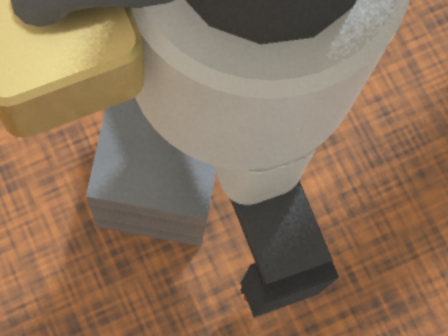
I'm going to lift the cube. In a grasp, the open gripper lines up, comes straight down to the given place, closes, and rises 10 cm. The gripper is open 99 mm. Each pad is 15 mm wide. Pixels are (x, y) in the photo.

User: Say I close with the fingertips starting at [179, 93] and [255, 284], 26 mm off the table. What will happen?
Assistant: It slips out as the fingers close.
